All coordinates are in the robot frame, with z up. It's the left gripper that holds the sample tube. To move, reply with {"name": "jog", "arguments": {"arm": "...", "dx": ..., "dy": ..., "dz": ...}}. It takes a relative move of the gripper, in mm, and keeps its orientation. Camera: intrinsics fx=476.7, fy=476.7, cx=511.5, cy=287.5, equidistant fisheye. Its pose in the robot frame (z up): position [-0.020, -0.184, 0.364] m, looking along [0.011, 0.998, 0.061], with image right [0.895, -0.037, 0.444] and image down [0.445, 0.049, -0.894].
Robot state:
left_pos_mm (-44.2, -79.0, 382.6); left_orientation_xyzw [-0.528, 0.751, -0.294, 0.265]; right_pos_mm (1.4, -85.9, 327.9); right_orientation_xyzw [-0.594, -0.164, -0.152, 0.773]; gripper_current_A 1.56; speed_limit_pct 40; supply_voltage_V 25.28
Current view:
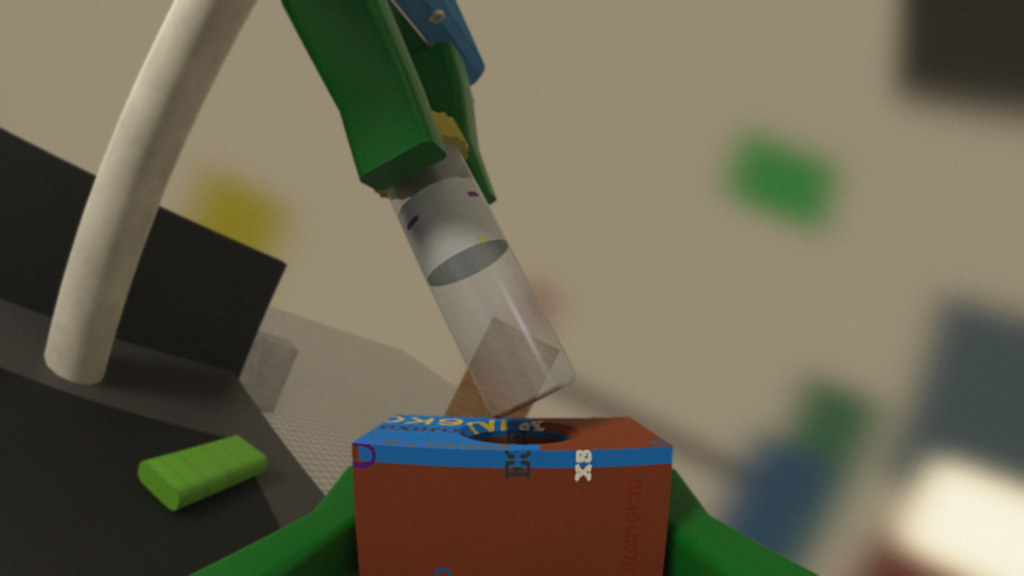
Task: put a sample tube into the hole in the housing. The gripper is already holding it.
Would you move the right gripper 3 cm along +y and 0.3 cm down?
{"name": "jog", "arguments": {"arm": "right", "dx": 0.0, "dy": 30.0, "dz": -3.0}}
